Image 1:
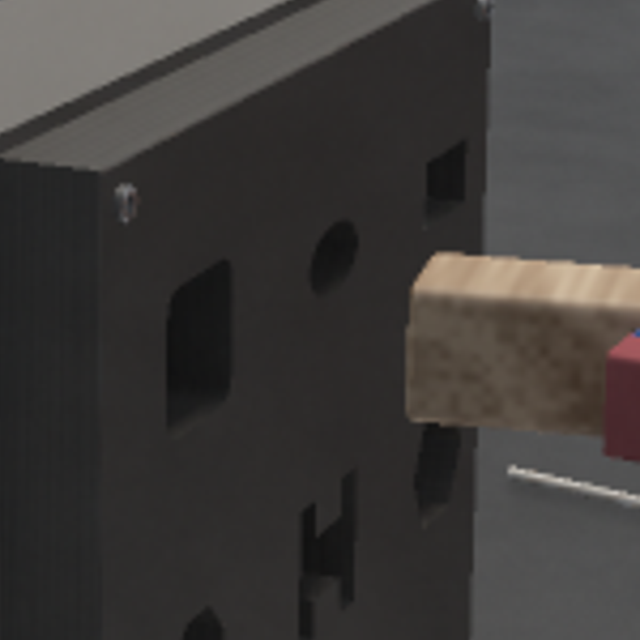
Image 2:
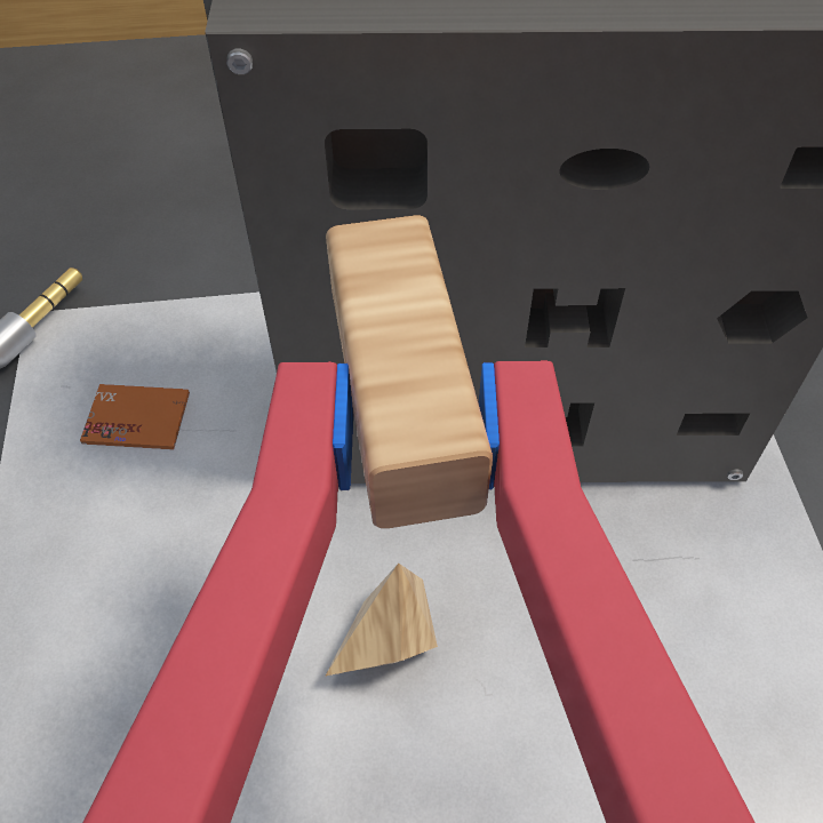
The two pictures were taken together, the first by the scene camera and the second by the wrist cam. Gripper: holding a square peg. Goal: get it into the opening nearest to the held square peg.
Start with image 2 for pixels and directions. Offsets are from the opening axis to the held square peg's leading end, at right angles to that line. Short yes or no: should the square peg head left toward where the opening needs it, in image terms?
Yes

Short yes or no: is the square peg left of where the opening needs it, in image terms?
No

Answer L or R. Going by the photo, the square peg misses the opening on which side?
R

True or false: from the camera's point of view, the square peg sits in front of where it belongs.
True

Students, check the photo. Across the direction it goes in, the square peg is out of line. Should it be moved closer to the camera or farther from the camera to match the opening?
Farther

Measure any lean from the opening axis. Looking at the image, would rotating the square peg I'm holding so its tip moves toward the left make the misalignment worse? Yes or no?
Yes

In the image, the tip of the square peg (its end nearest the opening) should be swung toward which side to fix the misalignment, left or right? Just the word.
right
